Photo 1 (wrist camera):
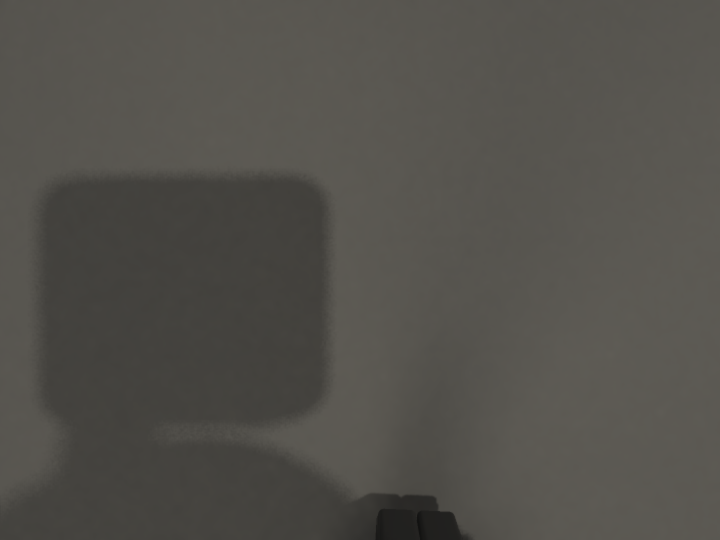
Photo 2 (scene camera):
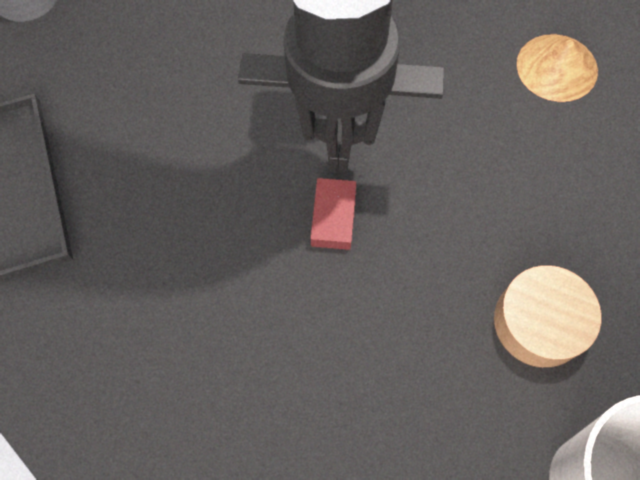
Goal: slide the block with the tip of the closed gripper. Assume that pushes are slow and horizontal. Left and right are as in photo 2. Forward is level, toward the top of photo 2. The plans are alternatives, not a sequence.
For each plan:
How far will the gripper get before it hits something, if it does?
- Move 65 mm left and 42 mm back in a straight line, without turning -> About 18 mm
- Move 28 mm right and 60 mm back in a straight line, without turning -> About 13 mm
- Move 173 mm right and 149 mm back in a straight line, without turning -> About 19 mm
